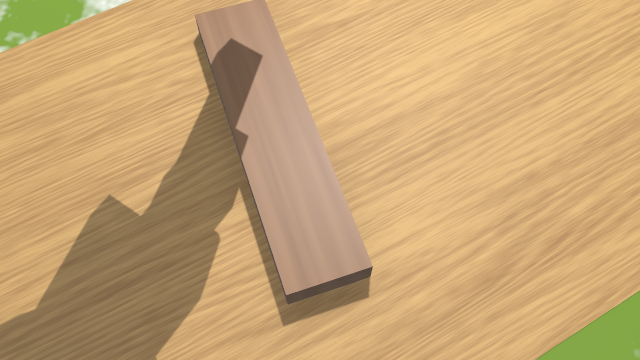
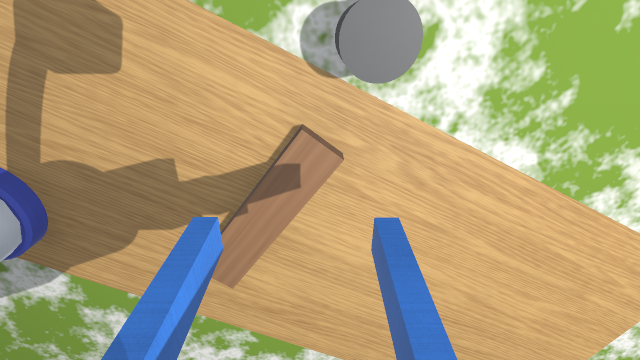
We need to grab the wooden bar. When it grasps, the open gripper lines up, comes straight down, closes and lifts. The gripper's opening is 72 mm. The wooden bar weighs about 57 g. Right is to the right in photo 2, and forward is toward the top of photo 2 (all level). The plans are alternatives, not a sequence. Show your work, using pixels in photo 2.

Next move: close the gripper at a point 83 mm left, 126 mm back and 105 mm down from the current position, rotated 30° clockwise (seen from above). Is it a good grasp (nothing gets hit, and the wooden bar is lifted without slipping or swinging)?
Open fingertips: (185, 260) and (255, 289)
Their height above the table: 7 mm
Way in: clear.
The fingers overlap it by 7 mm from their tips.
Width at the pads: 40 mm
Once gripped, the pads press on it head-on.
Weight: about 57 g
Center of mass: (264, 215), 80 mm horizontally from the middle of where it's gripped
The pads can hold that.
Answer: Yes

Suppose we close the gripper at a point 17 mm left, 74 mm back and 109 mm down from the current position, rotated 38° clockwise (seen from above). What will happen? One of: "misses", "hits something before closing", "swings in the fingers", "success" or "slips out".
Open fingertips: (254, 207) and (320, 248)
Their height above the table: 4 mm
Way in: a finger hits the wooden bar at (247, 200).
Answer: hits something before closing
